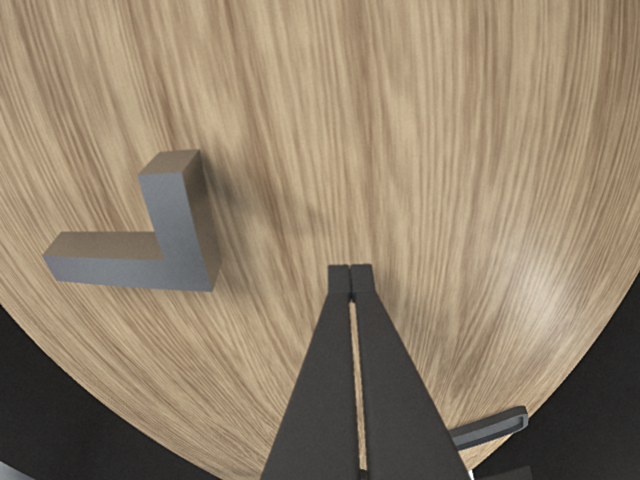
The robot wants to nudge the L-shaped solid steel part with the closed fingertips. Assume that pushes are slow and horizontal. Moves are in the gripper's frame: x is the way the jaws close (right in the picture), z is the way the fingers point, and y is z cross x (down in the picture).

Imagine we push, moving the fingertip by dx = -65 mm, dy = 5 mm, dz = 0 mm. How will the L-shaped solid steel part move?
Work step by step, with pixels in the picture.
The push goes from (349, 270) to (199, 280).
In the picture, it goes mostly left.
The center of mass is at (138, 245).
The push's line passes below the center of mass.
Pushing left, below the center of mass, turns it clockwise.
Answer: It slides, and turns clockwise by about 10° (seen from above).
